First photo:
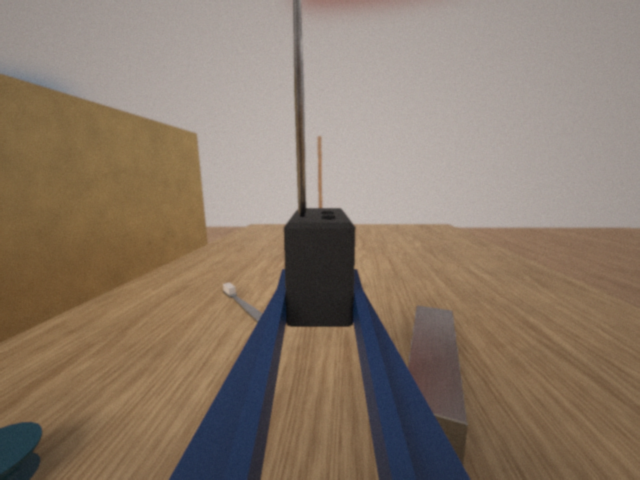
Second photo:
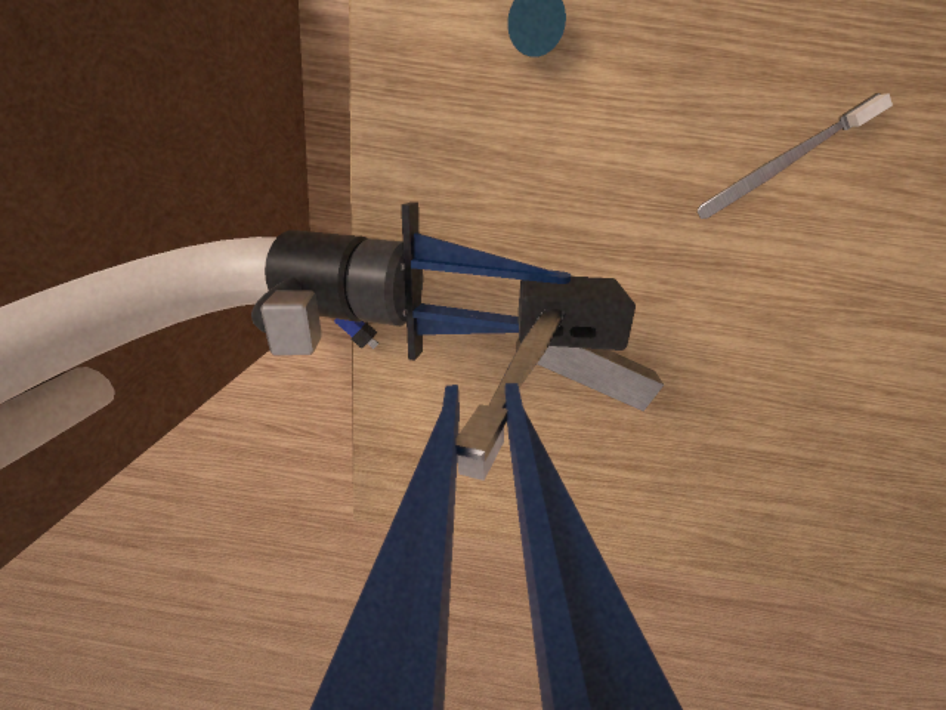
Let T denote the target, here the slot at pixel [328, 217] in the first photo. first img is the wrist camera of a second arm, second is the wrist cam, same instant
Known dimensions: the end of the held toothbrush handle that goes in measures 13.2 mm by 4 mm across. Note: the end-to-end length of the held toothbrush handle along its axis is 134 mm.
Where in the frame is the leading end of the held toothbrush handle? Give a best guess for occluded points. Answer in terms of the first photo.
(302, 213)

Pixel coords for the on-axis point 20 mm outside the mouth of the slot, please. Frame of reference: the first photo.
(328, 176)

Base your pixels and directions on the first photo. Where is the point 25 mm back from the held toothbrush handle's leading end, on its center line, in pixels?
(300, 163)

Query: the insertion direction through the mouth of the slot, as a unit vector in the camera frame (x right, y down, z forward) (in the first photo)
[0.00, 0.98, 0.20]

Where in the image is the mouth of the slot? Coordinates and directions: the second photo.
(551, 330)

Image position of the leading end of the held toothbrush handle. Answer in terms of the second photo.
(555, 311)

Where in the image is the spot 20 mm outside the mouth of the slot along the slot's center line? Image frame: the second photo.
(554, 344)

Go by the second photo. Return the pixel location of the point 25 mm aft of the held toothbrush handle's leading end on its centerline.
(545, 326)

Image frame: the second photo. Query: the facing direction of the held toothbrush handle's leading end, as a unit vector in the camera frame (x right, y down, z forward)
[0.37, -0.41, 0.83]

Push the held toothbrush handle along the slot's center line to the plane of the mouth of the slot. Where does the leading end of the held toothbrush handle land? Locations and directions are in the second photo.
(554, 310)

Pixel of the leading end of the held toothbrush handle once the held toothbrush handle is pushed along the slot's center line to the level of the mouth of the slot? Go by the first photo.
(302, 217)

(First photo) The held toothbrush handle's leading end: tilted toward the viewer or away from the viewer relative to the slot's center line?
Away

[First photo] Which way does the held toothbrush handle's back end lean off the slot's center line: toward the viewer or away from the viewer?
Toward
